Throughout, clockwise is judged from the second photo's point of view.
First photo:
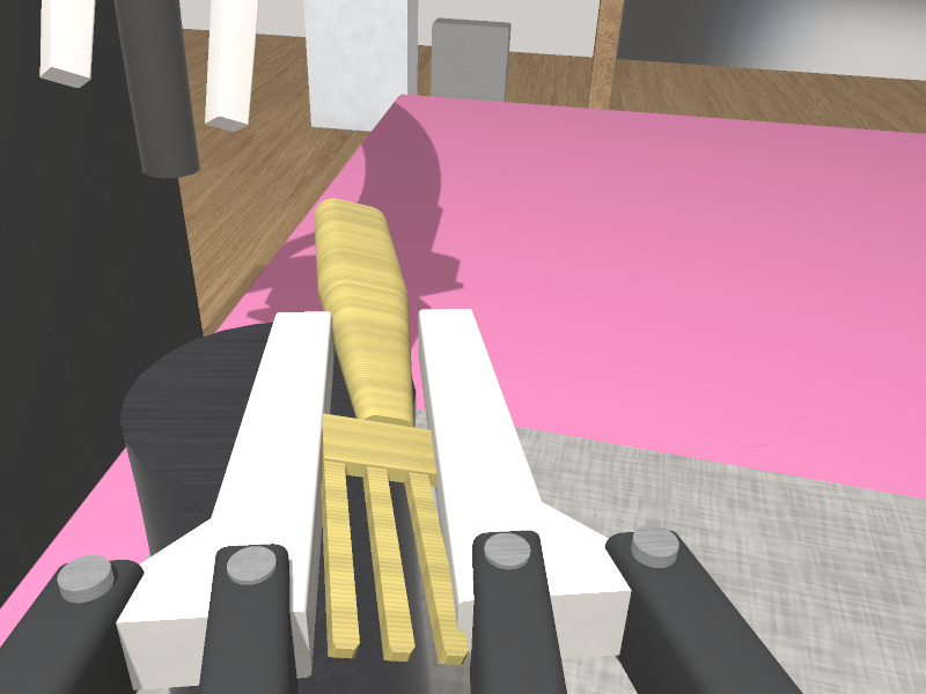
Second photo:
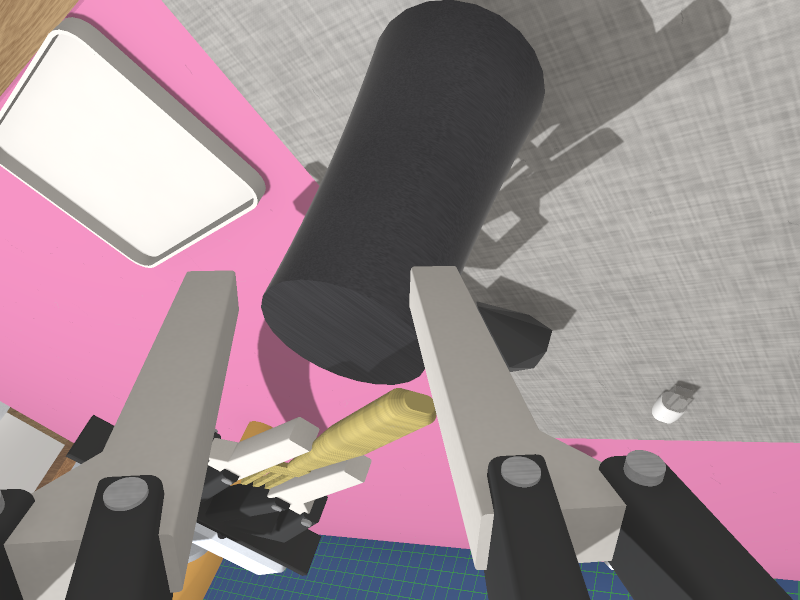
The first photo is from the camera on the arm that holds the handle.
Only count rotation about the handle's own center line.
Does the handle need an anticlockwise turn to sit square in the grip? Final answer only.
no
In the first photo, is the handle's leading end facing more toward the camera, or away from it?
away
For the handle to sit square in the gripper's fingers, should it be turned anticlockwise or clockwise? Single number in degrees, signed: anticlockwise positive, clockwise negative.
-16
